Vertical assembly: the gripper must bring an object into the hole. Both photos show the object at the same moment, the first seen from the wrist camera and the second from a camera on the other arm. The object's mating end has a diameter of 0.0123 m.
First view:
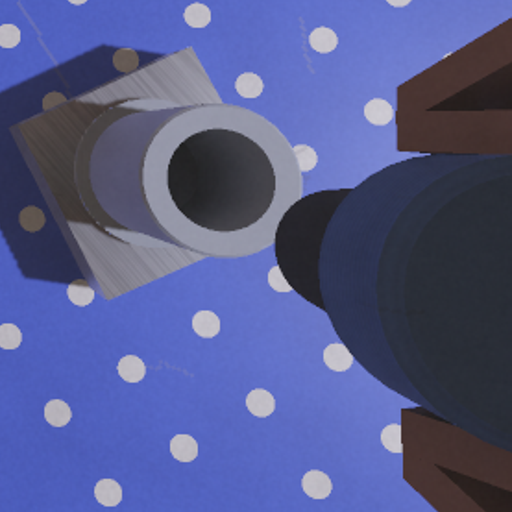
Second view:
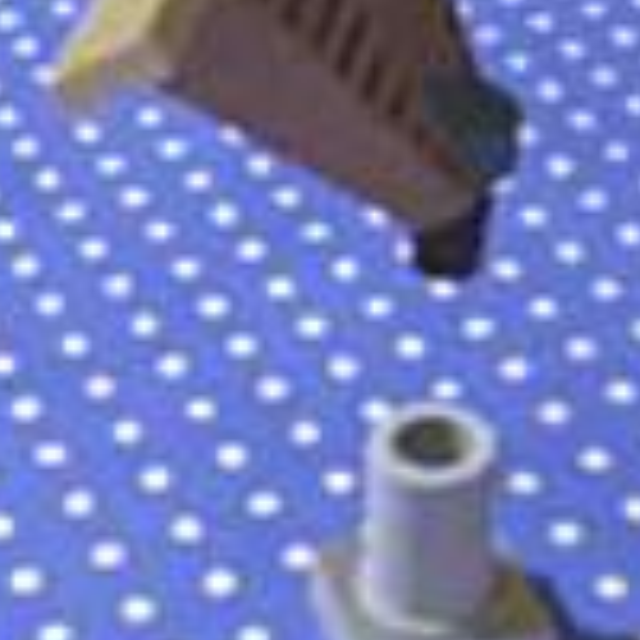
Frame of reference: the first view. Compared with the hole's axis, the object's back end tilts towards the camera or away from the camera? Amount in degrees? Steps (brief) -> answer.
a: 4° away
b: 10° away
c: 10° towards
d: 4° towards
If it were straight, the object would be seen about 26° from end-on
It's seen about 22° from end-on
Its back end leans 26 - 22 = 4° towards the camera, so its tip points away from the camera
=> d
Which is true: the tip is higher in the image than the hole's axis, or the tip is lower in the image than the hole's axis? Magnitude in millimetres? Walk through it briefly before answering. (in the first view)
Tip at [341, 250], hole at [220, 179]
Gap along the axis ≈ 29.5 mm
Pushed straight in, it lands at [215, 220]
Its miss has a component of 41.3 px down in the image
Scale that way ≈ 8.16 px/mm
Offset = 41.3 / 8.16 = 5.1 mm
=> lower, 5.1 mm
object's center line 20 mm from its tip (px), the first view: [478, 287]
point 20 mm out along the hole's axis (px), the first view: [297, 188]
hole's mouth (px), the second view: [432, 442]
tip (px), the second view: [445, 262]
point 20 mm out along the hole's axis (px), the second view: [435, 334]
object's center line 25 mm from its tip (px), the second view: [461, 116]
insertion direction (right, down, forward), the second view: [0.01, 0.87, 0.50]
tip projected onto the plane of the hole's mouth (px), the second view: [441, 421]
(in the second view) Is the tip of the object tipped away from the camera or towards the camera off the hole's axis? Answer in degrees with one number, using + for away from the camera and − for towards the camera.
0
